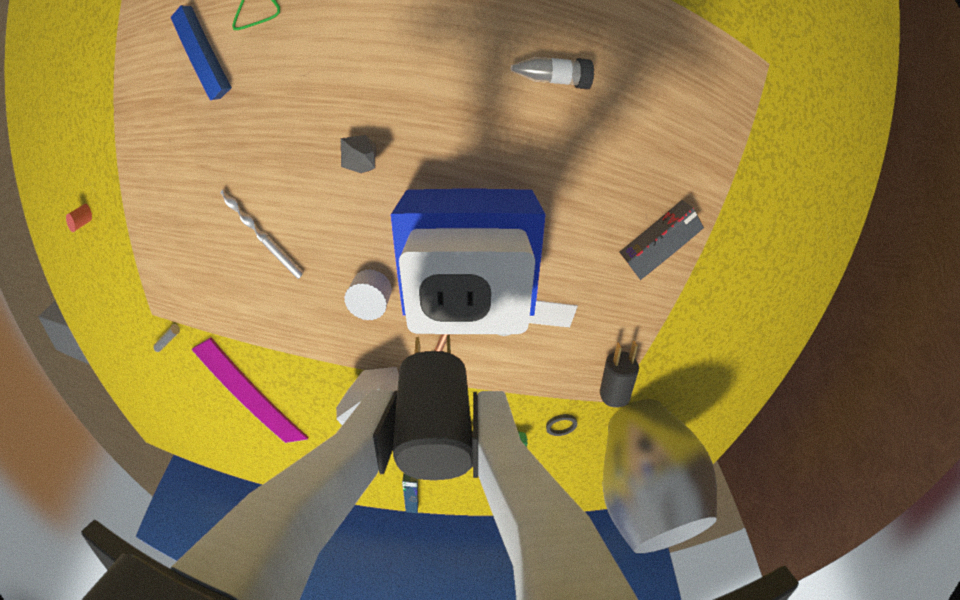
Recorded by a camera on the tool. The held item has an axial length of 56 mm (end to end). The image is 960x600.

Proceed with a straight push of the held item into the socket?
No. Swing the held item's rear end 5° left, pivoting on its tip. Move the held item 7 mm right and 13 mm closer to the camera. Then guide it straight in.
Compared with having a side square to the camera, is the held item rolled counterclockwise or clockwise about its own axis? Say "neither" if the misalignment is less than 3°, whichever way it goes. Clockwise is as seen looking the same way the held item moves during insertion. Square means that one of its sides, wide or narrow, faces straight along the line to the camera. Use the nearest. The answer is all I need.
counterclockwise
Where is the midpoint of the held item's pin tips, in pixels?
(433, 340)
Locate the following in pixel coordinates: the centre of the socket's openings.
(455, 299)
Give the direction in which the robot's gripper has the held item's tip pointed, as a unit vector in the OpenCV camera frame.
[-0.09, -0.58, 0.81]
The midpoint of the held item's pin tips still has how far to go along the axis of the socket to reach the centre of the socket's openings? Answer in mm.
14 mm
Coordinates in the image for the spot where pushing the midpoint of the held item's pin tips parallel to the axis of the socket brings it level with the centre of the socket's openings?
(436, 320)
